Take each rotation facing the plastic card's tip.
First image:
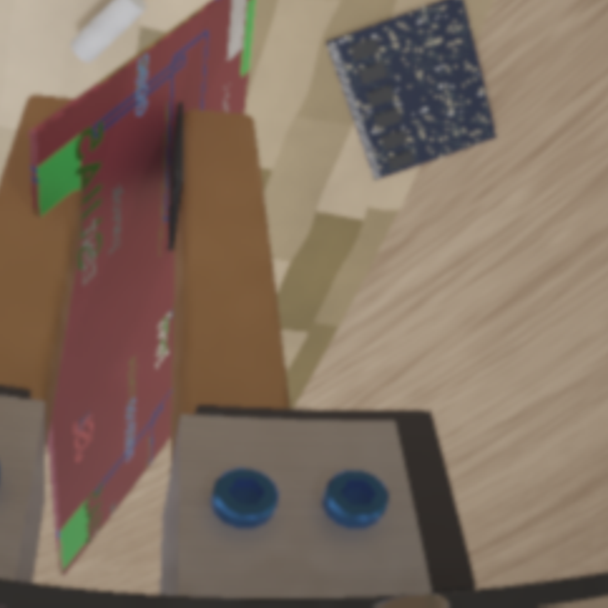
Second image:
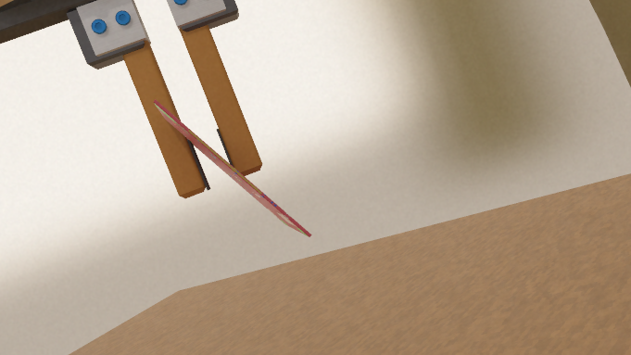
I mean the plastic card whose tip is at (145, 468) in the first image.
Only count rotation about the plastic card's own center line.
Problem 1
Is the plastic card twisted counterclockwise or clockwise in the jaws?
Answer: counterclockwise
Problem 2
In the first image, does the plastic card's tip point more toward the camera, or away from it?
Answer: away
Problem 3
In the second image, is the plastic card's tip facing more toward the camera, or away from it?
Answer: toward
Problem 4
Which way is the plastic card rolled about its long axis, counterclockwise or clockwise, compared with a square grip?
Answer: counterclockwise
